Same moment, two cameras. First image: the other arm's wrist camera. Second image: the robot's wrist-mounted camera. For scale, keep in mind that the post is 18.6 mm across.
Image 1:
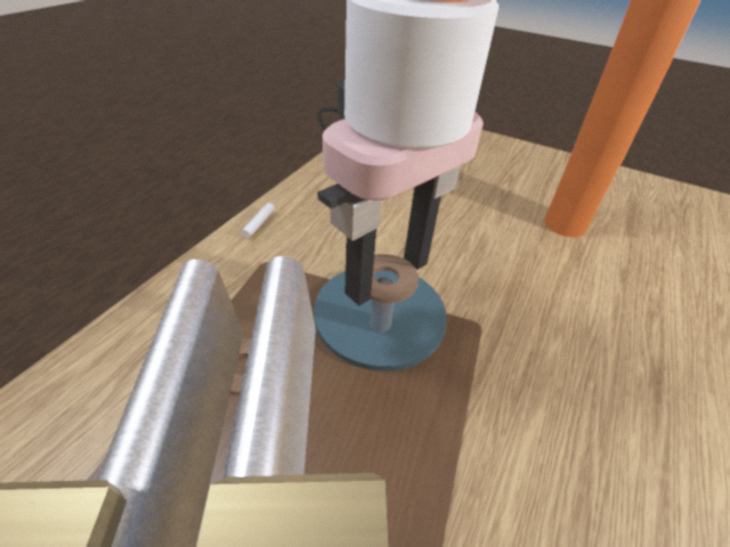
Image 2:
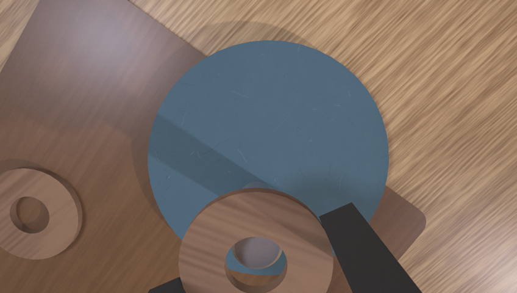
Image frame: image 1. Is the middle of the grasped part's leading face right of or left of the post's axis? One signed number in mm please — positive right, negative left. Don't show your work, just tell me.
0
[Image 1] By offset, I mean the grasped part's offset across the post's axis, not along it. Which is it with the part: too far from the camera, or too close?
Too close to the camera, 1 mm.
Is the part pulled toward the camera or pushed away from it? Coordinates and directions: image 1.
pulled
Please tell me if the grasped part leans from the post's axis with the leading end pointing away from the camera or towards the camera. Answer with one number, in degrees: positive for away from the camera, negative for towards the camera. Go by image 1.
+0.2
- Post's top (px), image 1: [385, 284]
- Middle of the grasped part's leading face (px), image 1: [385, 279]
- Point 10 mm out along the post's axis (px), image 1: [386, 275]
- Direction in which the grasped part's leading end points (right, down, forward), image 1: [-0.05, 0.73, 0.68]
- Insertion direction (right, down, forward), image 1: [-0.05, 0.73, 0.68]
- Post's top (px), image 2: [257, 247]
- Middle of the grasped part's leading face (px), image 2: [256, 258]
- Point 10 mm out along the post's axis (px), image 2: [257, 262]
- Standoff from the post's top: 6 mm
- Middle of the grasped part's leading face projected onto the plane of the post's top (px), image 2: [256, 249]
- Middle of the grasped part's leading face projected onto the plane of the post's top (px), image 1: [384, 285]
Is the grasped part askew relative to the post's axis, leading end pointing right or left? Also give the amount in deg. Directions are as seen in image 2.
Right, 0.3°
